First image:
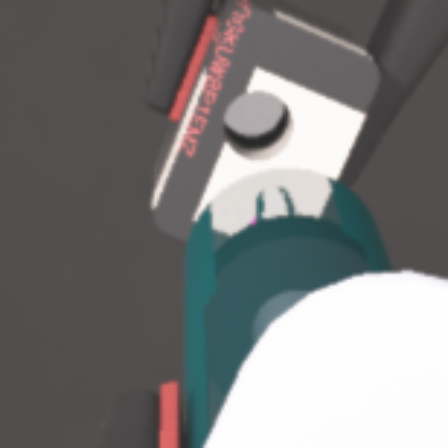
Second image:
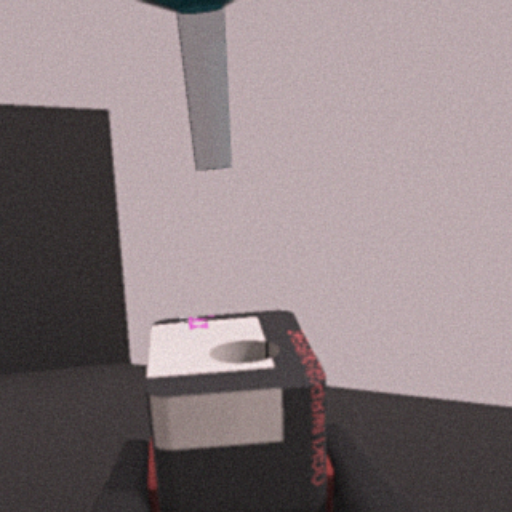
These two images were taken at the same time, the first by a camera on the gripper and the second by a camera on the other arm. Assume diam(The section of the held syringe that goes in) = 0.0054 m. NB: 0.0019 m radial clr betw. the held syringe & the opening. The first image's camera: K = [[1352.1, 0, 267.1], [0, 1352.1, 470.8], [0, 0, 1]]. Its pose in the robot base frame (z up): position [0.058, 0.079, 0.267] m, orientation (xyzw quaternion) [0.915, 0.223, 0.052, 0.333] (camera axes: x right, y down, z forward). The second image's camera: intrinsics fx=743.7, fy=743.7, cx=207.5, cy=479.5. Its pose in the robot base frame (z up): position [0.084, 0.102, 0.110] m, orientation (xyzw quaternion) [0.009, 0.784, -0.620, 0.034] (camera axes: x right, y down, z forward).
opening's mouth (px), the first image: [258, 126]
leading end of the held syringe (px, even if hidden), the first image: [273, 203]
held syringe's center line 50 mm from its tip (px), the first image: [308, 398]
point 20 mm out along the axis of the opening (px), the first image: [268, 161]
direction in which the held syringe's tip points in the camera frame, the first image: [-0.06, -0.50, 0.86]
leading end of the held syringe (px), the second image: [213, 168]
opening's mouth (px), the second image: [244, 351]
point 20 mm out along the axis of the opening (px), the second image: [235, 184]
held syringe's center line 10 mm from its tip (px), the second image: [205, 73]
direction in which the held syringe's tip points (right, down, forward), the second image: [0.09, 0.91, 0.41]
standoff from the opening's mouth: 21.5 mm
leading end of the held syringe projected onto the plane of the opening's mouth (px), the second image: [224, 343]
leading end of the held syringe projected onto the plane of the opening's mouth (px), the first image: [262, 161]

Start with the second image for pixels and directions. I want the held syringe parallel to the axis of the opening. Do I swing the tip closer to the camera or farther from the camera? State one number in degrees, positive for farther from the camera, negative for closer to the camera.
4

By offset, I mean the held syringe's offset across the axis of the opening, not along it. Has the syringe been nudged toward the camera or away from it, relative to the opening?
Away from it

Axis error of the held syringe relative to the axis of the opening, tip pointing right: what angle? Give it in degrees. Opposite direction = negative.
1

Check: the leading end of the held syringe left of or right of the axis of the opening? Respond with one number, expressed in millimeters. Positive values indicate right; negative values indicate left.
-2.5

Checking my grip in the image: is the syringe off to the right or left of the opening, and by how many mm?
Left, 2.5 mm

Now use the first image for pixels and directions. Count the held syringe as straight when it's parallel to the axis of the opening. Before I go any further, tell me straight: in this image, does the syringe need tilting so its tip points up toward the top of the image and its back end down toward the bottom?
No

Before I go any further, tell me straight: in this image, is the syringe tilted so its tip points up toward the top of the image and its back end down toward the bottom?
Yes
